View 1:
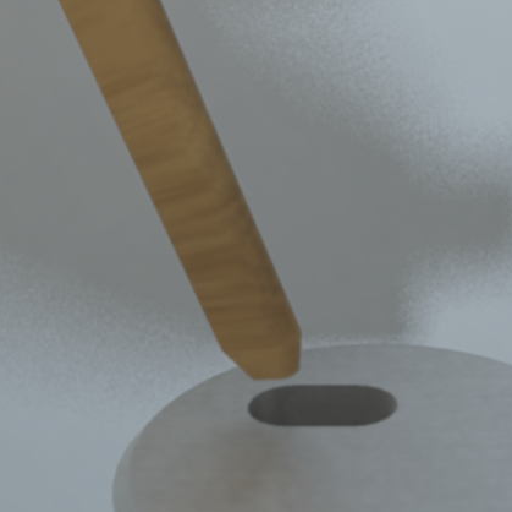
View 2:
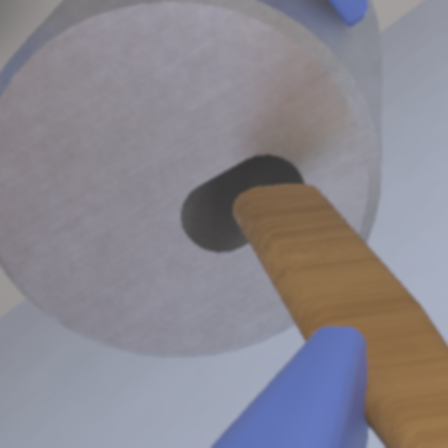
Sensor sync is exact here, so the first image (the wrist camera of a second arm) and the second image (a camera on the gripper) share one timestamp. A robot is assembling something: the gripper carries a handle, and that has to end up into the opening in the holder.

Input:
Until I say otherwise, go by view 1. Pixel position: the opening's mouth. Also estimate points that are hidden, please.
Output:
(322, 404)

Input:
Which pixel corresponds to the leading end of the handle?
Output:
(275, 373)

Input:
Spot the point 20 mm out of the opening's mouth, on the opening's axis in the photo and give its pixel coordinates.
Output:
(314, 222)

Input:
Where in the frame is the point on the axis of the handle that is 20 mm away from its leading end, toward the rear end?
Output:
(197, 198)

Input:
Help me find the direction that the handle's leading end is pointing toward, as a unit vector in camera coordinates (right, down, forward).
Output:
[0.35, 0.88, 0.32]

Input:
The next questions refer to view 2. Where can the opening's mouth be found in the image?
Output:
(243, 203)

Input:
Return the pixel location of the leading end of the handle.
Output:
(271, 196)

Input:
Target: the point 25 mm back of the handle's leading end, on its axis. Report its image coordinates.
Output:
(319, 261)

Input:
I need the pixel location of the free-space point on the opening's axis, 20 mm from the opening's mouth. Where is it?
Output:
(221, 291)

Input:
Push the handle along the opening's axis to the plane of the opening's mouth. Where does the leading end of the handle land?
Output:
(274, 181)

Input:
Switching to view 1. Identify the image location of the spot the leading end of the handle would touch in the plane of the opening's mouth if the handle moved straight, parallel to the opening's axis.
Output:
(277, 406)

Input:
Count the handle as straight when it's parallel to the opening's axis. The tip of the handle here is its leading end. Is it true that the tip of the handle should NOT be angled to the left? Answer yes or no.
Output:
no

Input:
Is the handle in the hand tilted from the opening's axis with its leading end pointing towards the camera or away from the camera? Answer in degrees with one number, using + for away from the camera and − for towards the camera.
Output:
-2

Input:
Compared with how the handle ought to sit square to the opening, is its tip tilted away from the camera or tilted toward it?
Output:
Toward it

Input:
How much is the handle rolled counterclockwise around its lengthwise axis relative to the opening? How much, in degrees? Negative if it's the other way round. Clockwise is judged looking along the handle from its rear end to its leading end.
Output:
-31

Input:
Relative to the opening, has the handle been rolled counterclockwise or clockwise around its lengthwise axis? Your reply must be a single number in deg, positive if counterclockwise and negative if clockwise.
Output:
-31

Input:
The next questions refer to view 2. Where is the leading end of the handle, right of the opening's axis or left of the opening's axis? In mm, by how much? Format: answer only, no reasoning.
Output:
3 mm right

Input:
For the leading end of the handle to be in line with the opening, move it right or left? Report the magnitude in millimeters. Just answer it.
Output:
3 mm left
